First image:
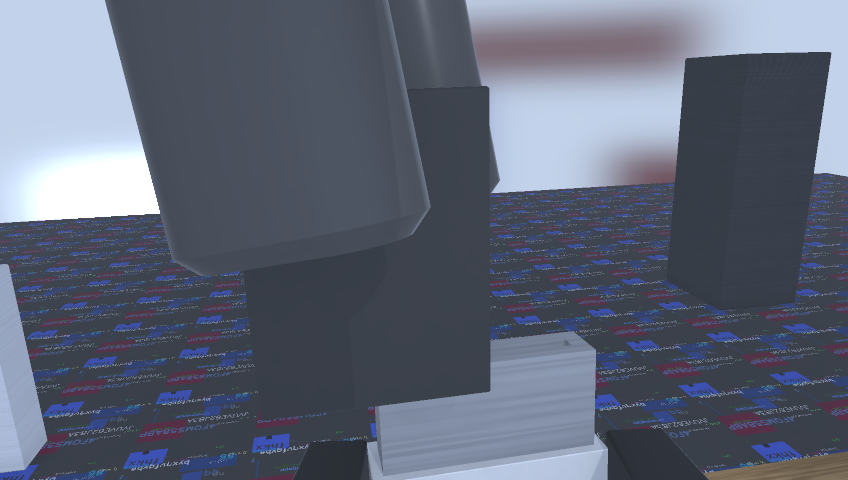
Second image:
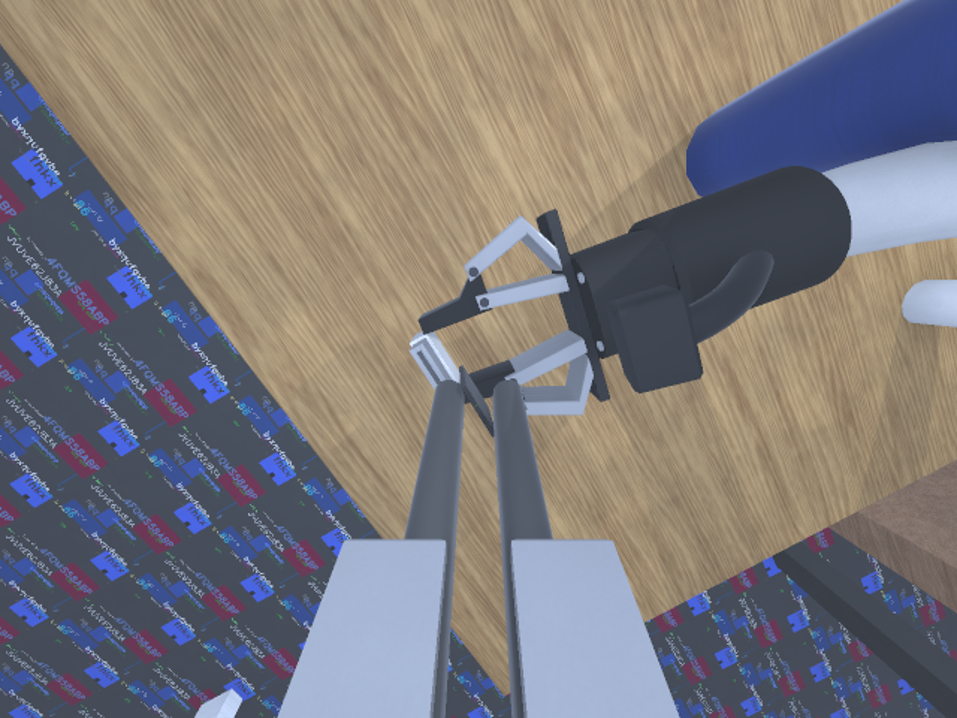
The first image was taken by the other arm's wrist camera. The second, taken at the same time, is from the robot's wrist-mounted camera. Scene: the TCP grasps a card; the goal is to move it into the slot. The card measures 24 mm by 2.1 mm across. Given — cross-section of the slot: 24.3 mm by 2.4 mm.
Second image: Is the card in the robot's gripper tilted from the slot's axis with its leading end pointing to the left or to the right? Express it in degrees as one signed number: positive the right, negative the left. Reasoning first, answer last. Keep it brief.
Leading end at (473, 386)
30 mm back along its center line: (479, 410)
If it were straight, that would be at (475, 412)
The difference has a component of 3.4 px to the right
At about 2.55 px/mm, that's 3.4 / 2.55 = 1.3 mm
Its rear end leans asin(1.3 / 30) = 2° that way, so its leading end points to the left
=> -2
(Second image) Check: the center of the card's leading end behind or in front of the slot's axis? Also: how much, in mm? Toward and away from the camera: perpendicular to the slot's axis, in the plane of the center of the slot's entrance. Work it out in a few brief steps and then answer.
The second image: leading end at (473, 386), slot at (432, 373)
The first image: leading end at (378, 401), slot at (482, 352)
Let g be the gap along the axis, d the offset away from the second image's camera, and s the offset to the right in the second image
s ≈ 19.8 mm
In the second image it looks 1.0 mm out along the axis: 0.31 g + 0.93 d - 0.18 s = 1.0
In the first image it looks -5.1 mm out along the axis: 0.92 g + 0.14 d - 0.37 s = -5.1
Solving: g = 1.8 mm, d = 4.3 mm
=> 4.3 mm behind
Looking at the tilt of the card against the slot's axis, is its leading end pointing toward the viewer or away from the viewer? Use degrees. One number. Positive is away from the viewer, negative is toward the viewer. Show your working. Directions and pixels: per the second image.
Leading end at (473, 386)
30 mm back along its center line: (479, 410)
If it were straight, that would be at (475, 412)
The difference has a component of 2.3 px toward the viewer
At about 2.38 px/mm, that's 2.3 / 2.38 = 1.0 mm
Its rear end leans asin(1.0 / 30) = 2° that way, so its leading end points away from the viewer
=> 2
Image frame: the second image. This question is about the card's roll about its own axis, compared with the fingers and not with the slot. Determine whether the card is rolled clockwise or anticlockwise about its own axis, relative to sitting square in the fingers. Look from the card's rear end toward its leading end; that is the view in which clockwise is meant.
anticlockwise
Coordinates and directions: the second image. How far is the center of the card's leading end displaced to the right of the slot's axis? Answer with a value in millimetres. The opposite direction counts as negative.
19.8
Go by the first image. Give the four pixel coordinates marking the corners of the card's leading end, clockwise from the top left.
(262, 411), (484, 383), (490, 392), (261, 422)
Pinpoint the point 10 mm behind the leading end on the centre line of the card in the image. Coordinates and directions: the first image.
(373, 313)
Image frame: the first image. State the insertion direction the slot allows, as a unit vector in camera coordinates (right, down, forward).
[0.04, 0.98, 0.21]
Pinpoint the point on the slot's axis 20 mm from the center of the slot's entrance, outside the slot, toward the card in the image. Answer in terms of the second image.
(428, 387)
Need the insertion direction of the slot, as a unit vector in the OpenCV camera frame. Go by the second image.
[-0.04, -0.26, 0.97]
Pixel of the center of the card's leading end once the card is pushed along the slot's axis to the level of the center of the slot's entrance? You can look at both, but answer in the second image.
(473, 385)
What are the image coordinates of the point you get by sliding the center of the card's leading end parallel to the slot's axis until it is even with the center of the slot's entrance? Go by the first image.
(379, 416)
